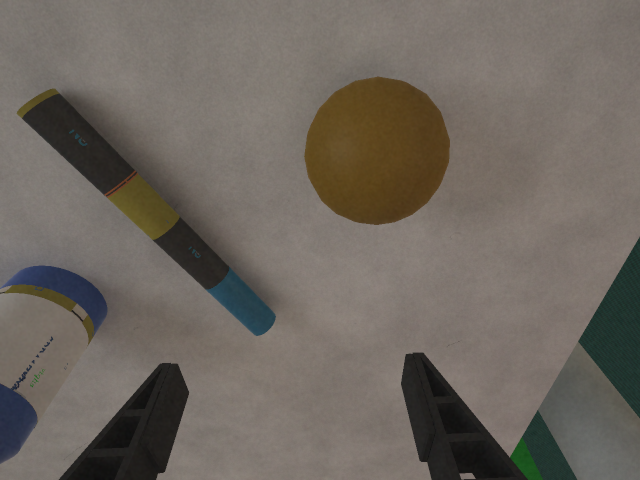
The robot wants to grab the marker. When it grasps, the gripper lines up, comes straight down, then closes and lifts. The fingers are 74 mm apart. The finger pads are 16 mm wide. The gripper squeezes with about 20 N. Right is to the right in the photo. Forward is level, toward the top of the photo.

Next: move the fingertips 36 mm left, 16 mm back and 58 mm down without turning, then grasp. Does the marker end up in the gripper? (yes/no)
no

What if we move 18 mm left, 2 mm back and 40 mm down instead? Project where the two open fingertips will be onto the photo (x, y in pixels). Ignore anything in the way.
(171, 300) and (341, 293)

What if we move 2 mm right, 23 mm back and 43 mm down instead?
(224, 329) and (380, 322)

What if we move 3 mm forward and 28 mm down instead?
(203, 312) and (388, 304)

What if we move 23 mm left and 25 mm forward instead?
(88, 328) and (336, 318)
